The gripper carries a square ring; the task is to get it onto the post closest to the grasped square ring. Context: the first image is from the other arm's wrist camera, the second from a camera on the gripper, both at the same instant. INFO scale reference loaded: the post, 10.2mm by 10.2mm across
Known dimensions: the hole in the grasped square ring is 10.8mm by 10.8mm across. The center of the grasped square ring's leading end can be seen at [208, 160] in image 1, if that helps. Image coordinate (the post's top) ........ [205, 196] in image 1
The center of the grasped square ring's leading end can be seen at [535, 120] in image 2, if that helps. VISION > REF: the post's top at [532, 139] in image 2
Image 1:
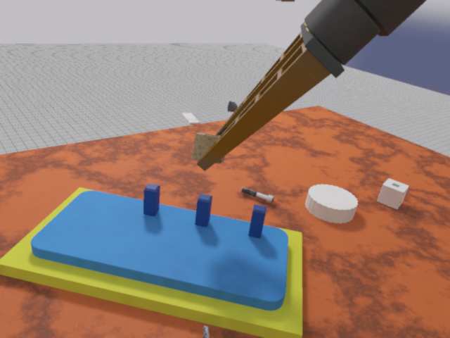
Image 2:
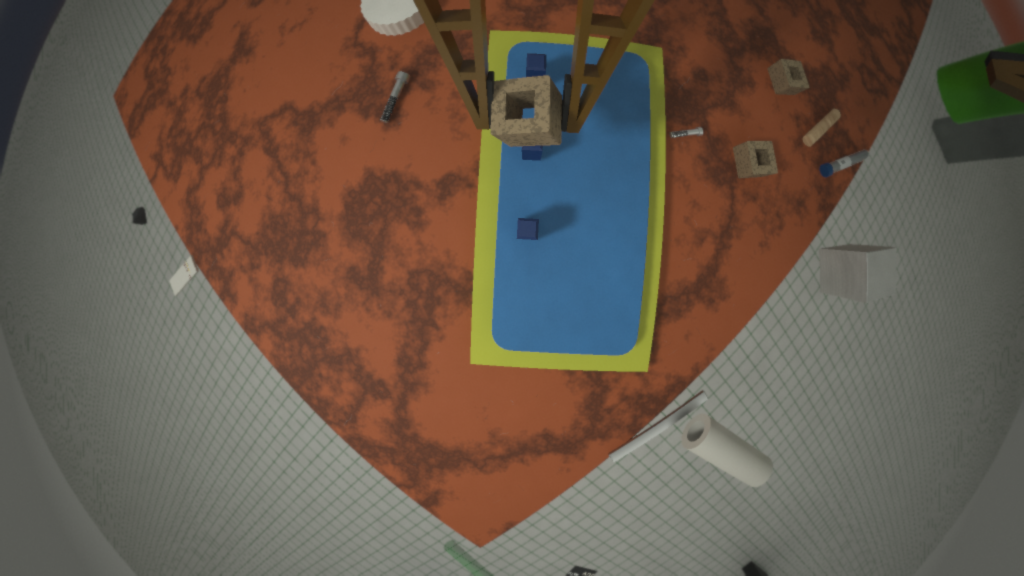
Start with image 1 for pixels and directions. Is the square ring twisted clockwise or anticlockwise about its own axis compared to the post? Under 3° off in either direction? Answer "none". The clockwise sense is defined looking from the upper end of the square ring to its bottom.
none
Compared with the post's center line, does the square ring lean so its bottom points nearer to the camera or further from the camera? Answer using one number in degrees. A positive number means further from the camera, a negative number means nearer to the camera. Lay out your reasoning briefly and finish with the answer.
If it were straight, the square ring would be seen about 64° from end-on
It's seen about 83° from end-on
Its upper end leans 83 - 64 = 19° further from the camera, so its bottom points nearer to the camera
So: -19
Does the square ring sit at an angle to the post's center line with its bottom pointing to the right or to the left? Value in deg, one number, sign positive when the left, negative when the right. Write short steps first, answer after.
Bottom at [208, 160]
10 mm back along its center line: [210, 146]
If it were straight, that would be at [209, 147]
The difference has a component of 0.5 px to the right
At about 1.35 px/mm, that's 0.5 / 1.35 = 0.4 mm
Its upper end leans asin(0.4 / 10) = 2° that way, so its bottom points to the left
So: 2
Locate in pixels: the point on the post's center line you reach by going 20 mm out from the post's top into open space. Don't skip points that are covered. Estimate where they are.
[207, 174]
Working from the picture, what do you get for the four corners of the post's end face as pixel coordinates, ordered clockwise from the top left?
[201, 193], [210, 195], [208, 200], [199, 198]
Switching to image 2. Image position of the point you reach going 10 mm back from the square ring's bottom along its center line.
[527, 112]
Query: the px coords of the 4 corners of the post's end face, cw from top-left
[525, 132], [540, 132], [540, 147], [524, 146]
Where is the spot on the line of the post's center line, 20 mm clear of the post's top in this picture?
[533, 127]
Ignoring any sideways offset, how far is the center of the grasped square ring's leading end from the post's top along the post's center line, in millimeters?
32.6 mm
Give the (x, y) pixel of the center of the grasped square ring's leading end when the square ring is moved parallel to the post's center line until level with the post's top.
[533, 140]
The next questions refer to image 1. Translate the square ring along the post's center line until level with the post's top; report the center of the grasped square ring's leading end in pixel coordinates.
[204, 197]
